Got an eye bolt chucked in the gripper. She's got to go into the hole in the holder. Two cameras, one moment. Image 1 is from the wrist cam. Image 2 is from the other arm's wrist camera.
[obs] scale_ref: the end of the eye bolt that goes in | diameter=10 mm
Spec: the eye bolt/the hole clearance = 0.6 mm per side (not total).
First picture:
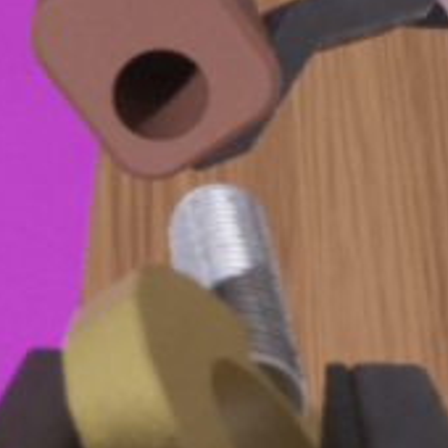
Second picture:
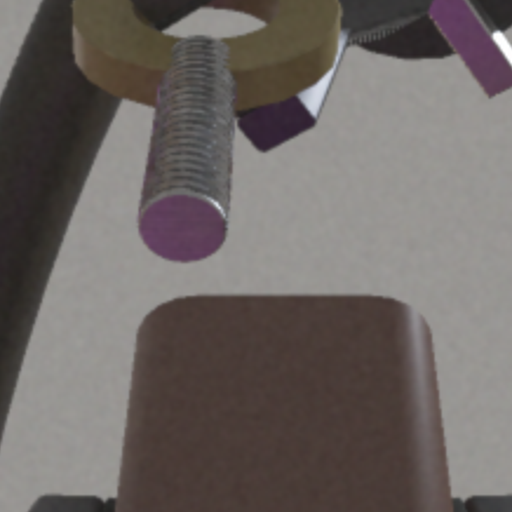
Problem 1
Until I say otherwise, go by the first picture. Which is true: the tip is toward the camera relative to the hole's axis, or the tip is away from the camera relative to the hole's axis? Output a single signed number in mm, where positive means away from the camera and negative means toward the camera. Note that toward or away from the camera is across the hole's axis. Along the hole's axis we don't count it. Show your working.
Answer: The first picture: tip at [217, 227], hole at [160, 95]
The second picture: tip at [182, 229], hole at [247, 392]
Let g be the gap along the axis, d the offset away from the first picture's camera, and s the offset to the right in the first picture
s ≈ 4.0 mm
In the first picture it looks 13.6 mm out along the axis: 0.33 g + 0.94 d - 0.04 s = 13.6
In the second picture it looks 17.1 mm out along the axis: 0.71 g - 0.35 d + 0.61 s = 17.1
Solving: g = 23.8 mm, d = 6.3 mm
Answer: 6.3
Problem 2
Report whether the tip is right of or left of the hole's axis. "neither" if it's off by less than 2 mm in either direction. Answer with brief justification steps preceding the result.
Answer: Tip at [217, 227], hole at [160, 95]
Gap along the axis ≈ 23.8 mm
Pushed straight in, it lands at [202, 141]
Its miss has a component of 35.0 px right
Scale that way ≈ 8.73 px/mm
Offset = 35.0 / 8.73 = 4.0 mm
Answer: right
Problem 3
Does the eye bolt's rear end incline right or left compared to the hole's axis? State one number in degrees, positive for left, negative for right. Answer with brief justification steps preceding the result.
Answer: Tip at [217, 227]
30 mm back along its center line: [242, 380]
If it were straight, that would be at [245, 380]
The difference has a component of 2.8 px left
At about 12.39 px/mm, that's 2.8 / 12.39 = 0.2 mm
Its rear end leans asin(0.2 / 30) = 0° that way
Answer: 0
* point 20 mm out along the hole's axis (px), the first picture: [167, 160]
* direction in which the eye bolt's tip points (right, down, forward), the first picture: [-0.08, -0.37, 0.93]
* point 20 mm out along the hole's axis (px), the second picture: [251, 256]
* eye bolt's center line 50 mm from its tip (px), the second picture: [207, 11]
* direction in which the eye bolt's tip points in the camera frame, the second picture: [0.00, 0.65, -0.76]
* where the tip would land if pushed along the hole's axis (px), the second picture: [166, 387]
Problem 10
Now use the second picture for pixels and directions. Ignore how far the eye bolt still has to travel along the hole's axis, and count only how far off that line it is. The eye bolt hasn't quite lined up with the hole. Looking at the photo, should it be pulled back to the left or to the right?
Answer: It should be pulled back to the right.
